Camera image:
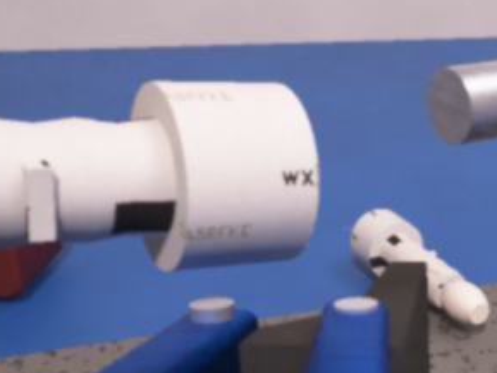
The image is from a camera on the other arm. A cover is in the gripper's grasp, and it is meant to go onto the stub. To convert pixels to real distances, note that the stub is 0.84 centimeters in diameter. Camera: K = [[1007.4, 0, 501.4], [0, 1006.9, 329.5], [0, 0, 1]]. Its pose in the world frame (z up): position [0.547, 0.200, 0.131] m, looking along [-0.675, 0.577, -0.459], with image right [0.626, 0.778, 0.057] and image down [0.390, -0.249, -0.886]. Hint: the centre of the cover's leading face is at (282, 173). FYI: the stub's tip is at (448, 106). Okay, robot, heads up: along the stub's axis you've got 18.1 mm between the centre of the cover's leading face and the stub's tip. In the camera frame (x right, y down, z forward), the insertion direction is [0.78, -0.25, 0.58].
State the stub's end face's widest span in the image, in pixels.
78
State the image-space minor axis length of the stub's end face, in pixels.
44
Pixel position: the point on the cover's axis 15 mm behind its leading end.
(136, 178)
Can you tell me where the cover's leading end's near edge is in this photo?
(319, 168)
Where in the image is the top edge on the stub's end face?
(442, 67)
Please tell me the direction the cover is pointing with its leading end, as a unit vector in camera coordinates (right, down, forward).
[0.81, -0.13, 0.57]
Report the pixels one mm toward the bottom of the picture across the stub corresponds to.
9.4
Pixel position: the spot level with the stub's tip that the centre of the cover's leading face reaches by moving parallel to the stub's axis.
(424, 148)
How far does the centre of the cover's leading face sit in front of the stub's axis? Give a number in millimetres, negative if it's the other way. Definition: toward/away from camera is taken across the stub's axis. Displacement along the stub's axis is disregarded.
-6
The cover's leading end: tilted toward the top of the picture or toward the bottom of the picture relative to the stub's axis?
down
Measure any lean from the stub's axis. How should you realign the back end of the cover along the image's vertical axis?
Tilt it down
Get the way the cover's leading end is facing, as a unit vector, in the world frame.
[0.08, 0.99, -0.10]
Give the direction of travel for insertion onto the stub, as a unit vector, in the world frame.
[0.00, 1.00, 0.00]
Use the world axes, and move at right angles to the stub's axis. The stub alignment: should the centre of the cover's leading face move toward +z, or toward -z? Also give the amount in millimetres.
6 mm +z
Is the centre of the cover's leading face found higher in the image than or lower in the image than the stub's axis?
lower
